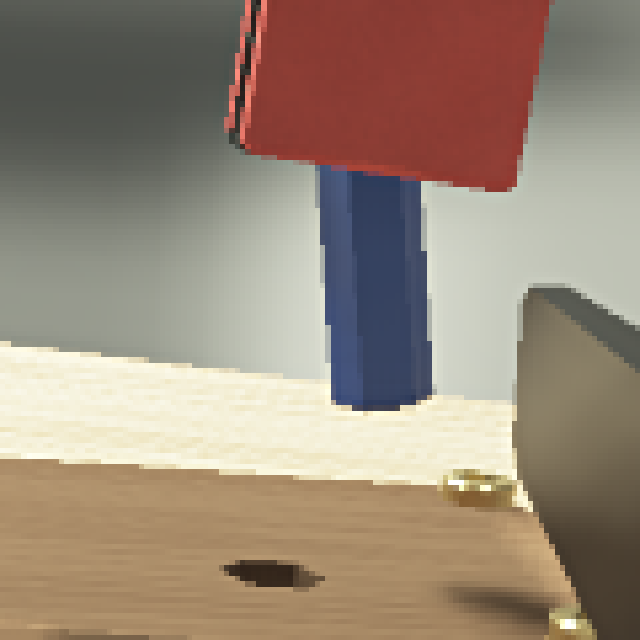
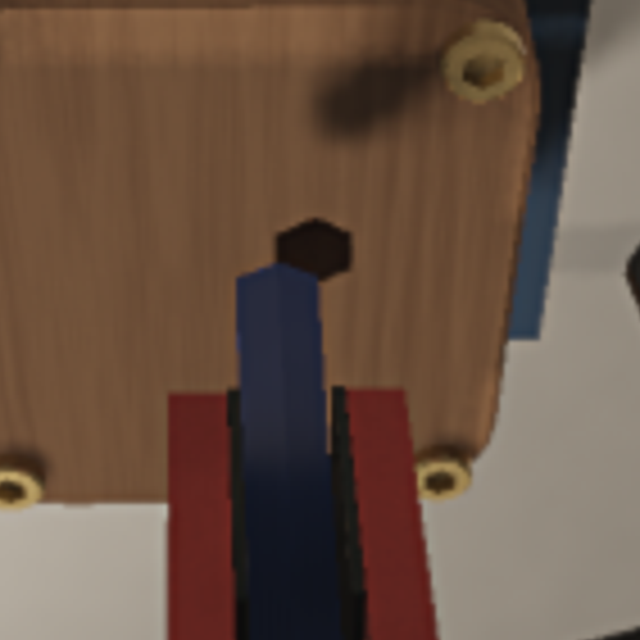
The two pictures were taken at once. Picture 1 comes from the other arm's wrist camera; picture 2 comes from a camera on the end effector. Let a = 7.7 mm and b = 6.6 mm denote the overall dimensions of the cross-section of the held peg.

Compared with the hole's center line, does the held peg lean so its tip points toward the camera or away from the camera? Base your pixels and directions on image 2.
toward
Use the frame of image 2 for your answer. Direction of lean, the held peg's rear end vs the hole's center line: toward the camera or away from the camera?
away
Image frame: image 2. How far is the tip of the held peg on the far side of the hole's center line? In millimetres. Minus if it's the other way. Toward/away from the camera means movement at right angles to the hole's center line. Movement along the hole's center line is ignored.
-7.7
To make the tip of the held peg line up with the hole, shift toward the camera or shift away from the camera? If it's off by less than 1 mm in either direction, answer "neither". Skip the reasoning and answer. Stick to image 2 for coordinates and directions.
away
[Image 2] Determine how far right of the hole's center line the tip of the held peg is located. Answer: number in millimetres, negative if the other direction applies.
-3.4
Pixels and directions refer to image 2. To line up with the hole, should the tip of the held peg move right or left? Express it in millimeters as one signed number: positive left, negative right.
-3.4
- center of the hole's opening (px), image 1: (274, 573)
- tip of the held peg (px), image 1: (383, 402)
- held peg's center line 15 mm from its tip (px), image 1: (370, 203)
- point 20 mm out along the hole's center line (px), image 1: (298, 306)
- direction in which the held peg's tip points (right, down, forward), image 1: [0.09, 0.98, 0.18]
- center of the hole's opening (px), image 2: (314, 252)
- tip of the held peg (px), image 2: (276, 289)
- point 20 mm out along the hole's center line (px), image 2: (325, 417)
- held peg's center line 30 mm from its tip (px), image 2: (292, 619)
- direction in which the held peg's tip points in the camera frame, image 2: [-0.06, -0.84, 0.54]
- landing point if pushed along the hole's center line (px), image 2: (271, 187)
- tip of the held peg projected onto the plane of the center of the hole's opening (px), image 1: (367, 566)
